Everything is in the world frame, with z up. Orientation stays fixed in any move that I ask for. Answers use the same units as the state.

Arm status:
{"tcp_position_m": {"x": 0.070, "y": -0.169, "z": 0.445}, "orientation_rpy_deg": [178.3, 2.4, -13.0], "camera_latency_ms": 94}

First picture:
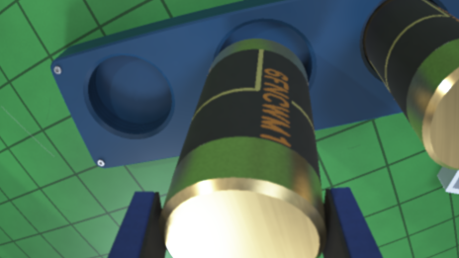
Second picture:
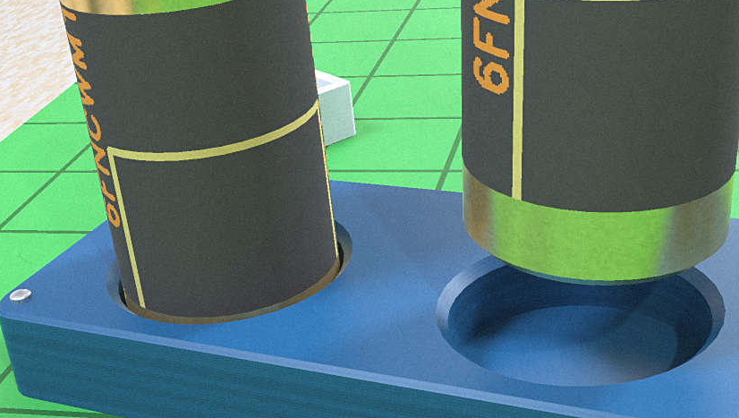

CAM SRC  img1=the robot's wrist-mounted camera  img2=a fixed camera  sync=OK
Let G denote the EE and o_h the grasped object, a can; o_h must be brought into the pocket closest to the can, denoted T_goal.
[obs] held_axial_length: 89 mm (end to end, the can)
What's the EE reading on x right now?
0.070
